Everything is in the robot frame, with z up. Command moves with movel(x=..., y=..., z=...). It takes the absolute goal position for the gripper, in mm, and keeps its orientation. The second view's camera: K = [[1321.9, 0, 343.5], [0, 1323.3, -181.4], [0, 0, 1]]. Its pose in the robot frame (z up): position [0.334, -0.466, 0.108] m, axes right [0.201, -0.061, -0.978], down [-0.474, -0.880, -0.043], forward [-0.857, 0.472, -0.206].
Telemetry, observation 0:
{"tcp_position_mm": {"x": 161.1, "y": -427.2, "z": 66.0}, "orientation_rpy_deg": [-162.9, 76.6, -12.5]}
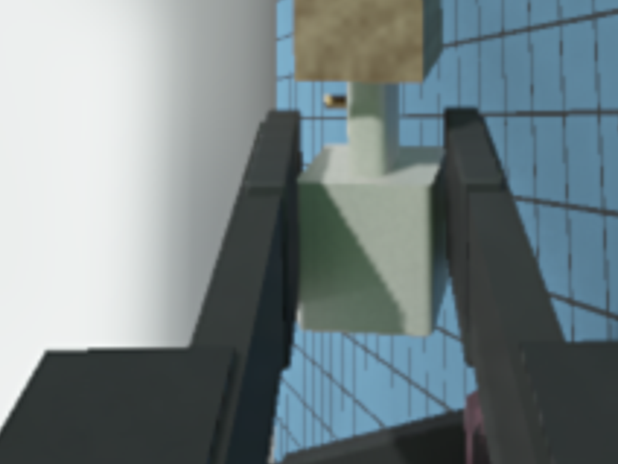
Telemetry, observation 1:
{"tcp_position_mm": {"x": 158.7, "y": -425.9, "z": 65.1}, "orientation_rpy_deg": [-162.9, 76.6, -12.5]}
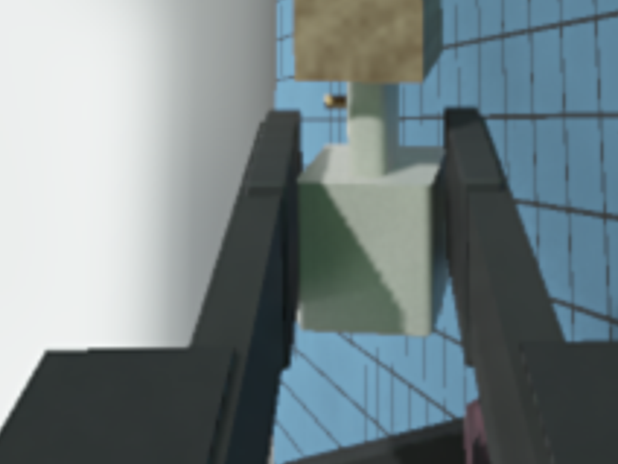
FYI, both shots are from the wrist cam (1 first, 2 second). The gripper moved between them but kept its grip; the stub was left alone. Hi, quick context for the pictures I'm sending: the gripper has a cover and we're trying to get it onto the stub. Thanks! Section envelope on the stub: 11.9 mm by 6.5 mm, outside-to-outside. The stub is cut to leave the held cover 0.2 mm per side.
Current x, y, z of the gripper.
{"x": 158.7, "y": -425.9, "z": 65.1}
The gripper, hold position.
movel(x=158.7, y=-425.9, z=65.1)
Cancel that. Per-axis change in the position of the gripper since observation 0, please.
{"x": -2.4, "y": 1.3, "z": -0.9}
